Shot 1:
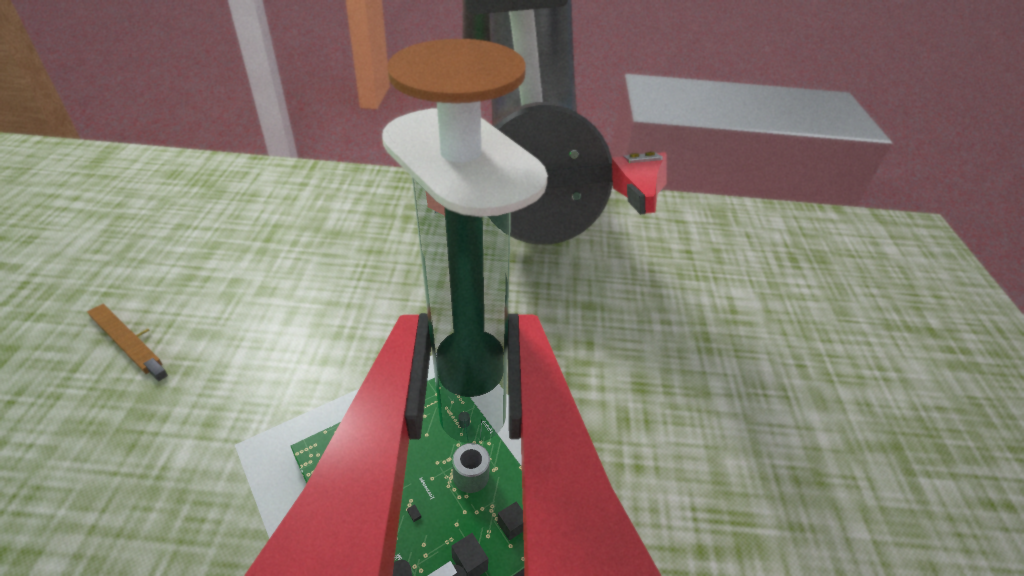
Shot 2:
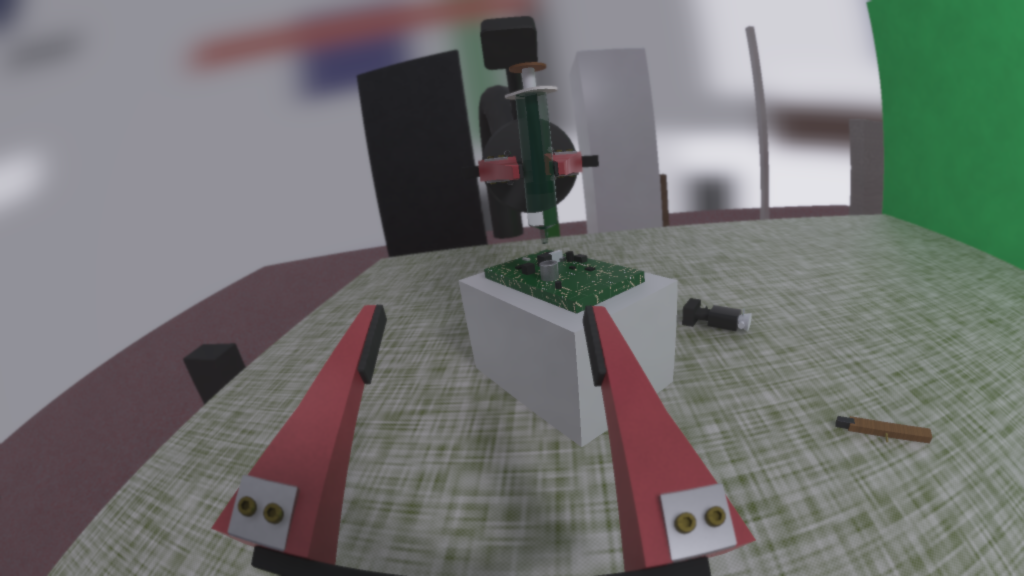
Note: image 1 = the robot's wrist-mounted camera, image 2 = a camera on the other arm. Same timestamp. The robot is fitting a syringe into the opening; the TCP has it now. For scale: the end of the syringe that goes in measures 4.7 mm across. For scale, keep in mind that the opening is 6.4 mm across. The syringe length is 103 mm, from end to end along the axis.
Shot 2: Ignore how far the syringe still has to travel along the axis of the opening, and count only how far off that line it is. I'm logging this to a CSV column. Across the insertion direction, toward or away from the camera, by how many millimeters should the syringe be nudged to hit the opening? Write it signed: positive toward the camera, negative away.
1

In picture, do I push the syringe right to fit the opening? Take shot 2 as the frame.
Yes

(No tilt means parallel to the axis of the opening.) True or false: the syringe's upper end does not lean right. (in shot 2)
false

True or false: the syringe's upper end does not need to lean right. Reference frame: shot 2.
true

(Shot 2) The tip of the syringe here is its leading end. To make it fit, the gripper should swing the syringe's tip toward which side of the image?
Right
